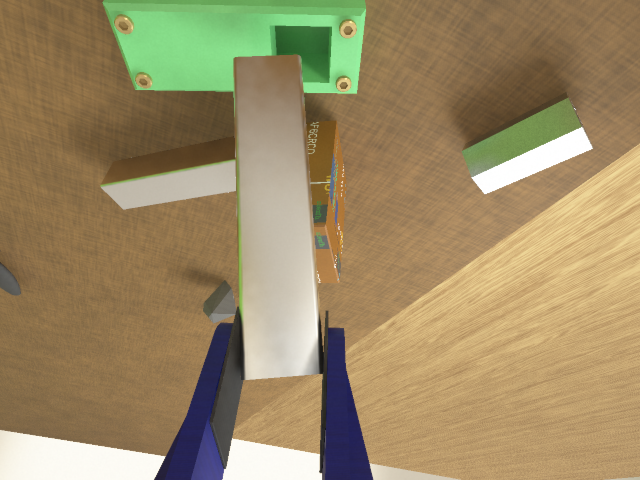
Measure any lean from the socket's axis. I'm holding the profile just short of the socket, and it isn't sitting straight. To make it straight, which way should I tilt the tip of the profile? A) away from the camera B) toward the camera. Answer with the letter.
A

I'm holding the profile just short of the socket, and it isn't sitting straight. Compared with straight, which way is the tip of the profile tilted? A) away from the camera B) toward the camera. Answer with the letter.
B

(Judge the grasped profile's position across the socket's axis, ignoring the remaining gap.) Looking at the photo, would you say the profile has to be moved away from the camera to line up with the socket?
Yes

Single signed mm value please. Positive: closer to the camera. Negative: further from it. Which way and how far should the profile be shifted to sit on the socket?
-2

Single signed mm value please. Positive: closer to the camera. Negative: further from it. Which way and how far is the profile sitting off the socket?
2

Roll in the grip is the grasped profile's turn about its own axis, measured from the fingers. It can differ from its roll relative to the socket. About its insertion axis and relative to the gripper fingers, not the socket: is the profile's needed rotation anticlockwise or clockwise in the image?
anticlockwise

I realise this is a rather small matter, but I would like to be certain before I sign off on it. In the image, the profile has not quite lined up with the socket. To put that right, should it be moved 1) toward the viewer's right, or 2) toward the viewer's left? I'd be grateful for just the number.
1

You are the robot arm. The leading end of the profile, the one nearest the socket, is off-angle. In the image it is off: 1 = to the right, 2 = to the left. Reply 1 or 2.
2

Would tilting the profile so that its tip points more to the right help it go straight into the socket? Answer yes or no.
yes
